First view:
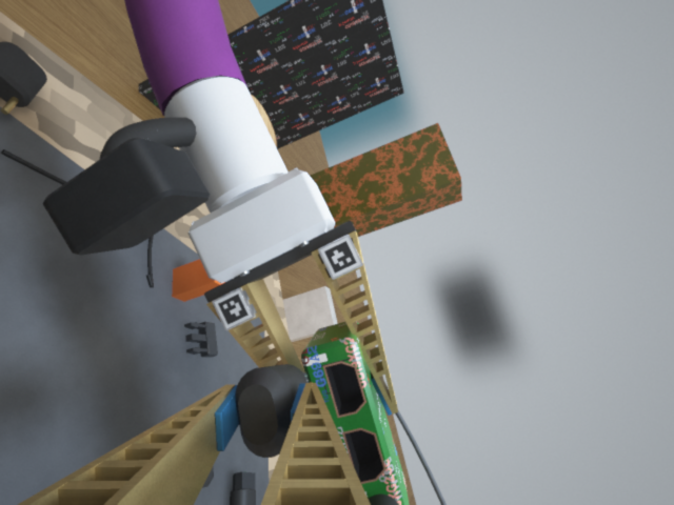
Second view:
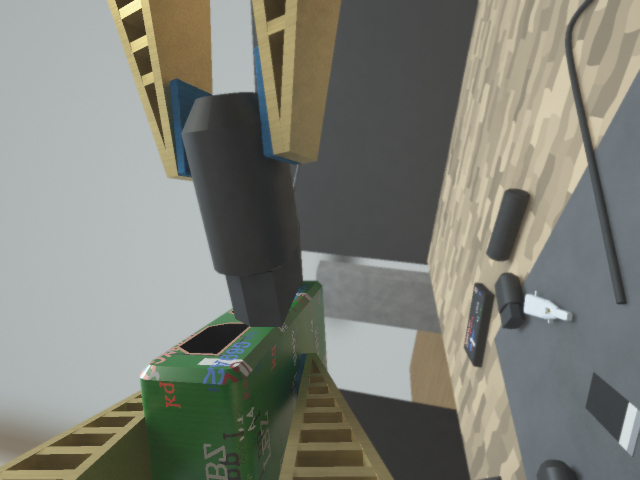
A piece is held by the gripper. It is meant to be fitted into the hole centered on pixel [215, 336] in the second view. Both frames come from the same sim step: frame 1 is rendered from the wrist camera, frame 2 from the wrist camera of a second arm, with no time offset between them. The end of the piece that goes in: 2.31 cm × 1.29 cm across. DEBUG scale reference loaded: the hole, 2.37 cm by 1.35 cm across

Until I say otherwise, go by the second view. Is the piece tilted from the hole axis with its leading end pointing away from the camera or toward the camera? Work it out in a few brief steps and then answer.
If it were straight, the piece would be seen about 76° from end-on
It's seen about 62° from end-on
Its back end leans 76 - 62 = 14° toward the camera, so its leading end points away from the camera
=> away
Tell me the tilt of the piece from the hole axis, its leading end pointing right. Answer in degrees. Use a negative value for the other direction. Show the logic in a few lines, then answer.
Leading end at [269, 302]
50 mm back along its center line: [231, 98]
If it were straight, that would be at [255, 106]
The difference has a component of 27.0 px left
At about 4.37 px/mm, that's 27.0 / 4.37 = 6.2 mm
Its back end leans asin(6.2 / 50) = 7° that way, so its leading end points right
=> +7
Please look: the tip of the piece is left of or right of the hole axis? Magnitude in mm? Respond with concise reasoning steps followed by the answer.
Leading end at [269, 302], hole at [215, 336]
Gap along the axis ≈ 12.2 mm
Pushed straight in, it lands at [272, 347]
Its miss has a component of 56.2 px right
Scale that way ≈ 3.64 px/mm
Offset = 56.2 / 3.64 = 15.4 mm
=> right, 15.4 mm
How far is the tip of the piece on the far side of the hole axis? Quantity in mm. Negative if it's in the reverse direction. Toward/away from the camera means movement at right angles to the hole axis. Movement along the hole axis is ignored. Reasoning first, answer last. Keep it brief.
The second view: leading end at [269, 302], hole at [215, 336]
The first view: leading end at [297, 395], hole at [345, 388]
Let g be the gap along the axis, d the offset away from the second view's camera, and s the offset to the right in the second view
s ≈ 15.4 mm
In the second view it looks 6.7 mm out along the axis: 0.95 g + 0.32 d - 0.02 s = 6.7
In the first view it looks -20.7 mm across the axis (right is positive): 0.78 d - 0.63 s = -20.7
Solving: g = 12.1 mm, d = -14.1 mm
=> -14.1
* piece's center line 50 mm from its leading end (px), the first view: [257, 414]
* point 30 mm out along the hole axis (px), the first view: [341, 416]
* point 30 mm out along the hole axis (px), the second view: [207, 235]
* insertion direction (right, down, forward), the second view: [0.06, 0.99, 0.09]
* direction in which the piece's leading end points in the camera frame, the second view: [0.13, 0.93, 0.34]
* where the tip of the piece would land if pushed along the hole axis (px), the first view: [302, 385]
